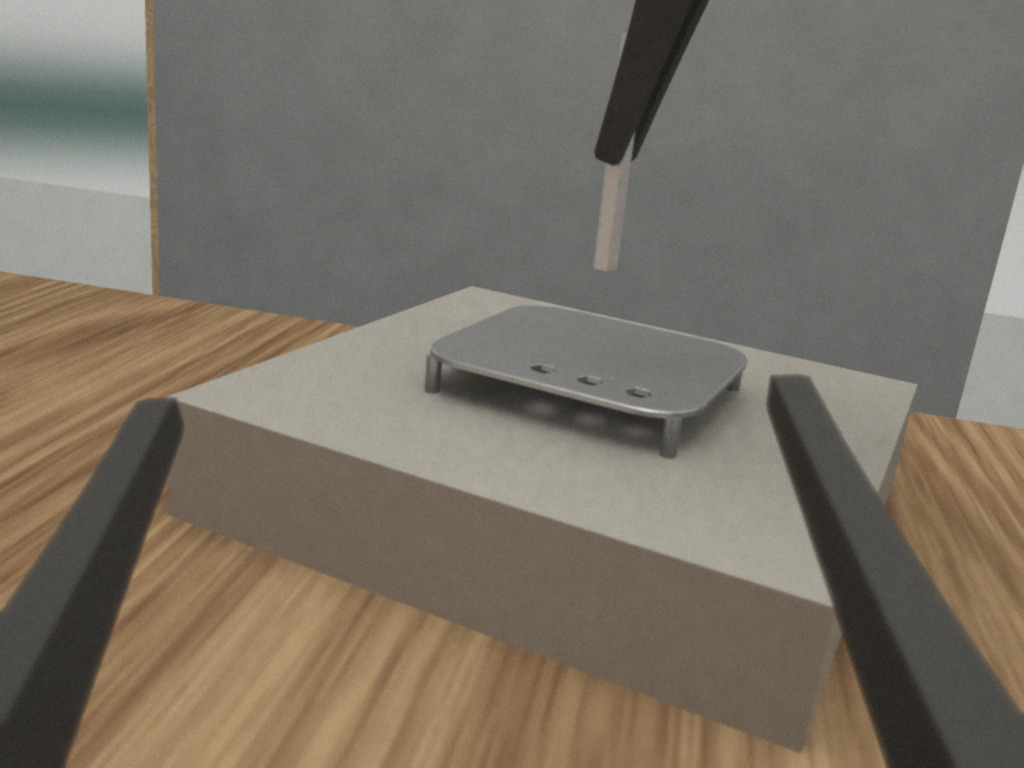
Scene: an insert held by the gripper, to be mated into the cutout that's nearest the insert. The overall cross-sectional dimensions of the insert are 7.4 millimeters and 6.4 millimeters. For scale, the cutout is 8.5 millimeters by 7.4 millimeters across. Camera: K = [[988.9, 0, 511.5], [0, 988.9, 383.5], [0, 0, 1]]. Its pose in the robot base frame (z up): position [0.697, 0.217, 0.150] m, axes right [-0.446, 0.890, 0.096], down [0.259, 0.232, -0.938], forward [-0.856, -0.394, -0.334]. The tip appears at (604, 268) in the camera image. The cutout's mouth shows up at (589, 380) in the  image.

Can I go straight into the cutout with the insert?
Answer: Yes. It's lined up and straight, so push it straight in.
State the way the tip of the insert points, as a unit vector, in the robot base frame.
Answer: [-0.01, 0.00, -1.00]
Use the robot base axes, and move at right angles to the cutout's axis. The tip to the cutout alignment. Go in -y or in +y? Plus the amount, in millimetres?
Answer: -y, 0.2 mm
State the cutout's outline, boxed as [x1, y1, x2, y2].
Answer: [577, 375, 602, 384]
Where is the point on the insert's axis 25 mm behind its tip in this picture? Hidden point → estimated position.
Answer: (615, 181)
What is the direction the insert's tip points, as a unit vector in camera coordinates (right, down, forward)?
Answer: [-0.09, 0.94, 0.34]
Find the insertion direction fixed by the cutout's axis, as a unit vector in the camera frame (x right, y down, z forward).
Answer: [-0.10, 0.94, 0.33]
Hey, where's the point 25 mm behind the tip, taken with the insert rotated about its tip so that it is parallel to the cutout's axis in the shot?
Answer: (616, 181)
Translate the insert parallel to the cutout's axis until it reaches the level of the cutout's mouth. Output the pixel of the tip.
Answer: (590, 380)
